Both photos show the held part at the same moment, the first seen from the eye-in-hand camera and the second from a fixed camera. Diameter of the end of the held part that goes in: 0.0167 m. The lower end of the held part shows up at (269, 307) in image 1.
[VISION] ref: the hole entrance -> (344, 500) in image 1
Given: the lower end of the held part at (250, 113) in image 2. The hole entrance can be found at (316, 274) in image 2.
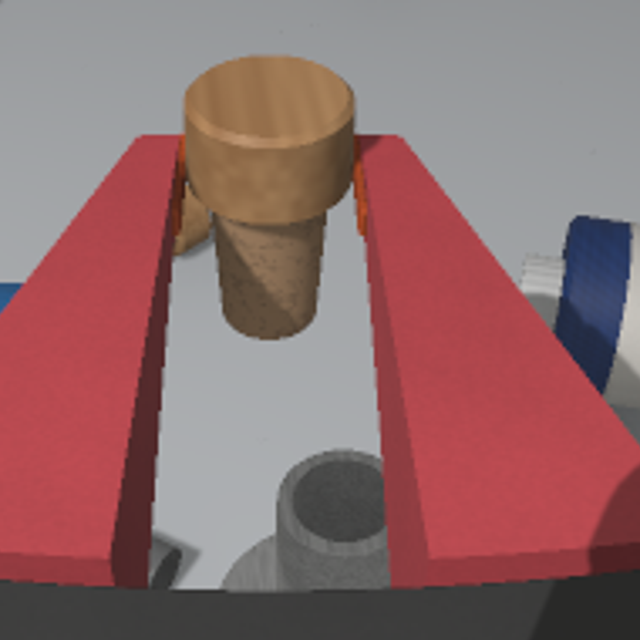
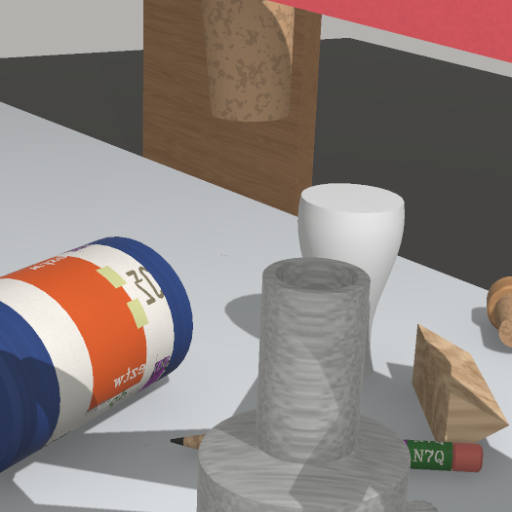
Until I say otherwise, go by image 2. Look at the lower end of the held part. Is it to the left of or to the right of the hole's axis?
Left
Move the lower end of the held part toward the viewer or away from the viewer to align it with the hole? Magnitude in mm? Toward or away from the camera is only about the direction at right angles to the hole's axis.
Away, 9.5 mm
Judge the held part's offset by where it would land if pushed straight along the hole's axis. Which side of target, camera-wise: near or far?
Near.
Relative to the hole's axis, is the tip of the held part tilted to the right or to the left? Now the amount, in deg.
Right, 3 deg
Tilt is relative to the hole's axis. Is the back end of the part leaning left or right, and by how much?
Left, 3°
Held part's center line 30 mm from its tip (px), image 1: (269, 149)
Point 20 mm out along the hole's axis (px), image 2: (322, 183)
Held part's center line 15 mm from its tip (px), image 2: (249, 33)
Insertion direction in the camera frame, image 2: [-0.10, 0.93, 0.35]
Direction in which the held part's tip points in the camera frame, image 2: [-0.05, 0.94, 0.35]
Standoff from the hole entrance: 35.5 mm
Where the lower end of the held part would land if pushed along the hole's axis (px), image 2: (244, 287)
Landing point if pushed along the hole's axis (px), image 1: (269, 445)
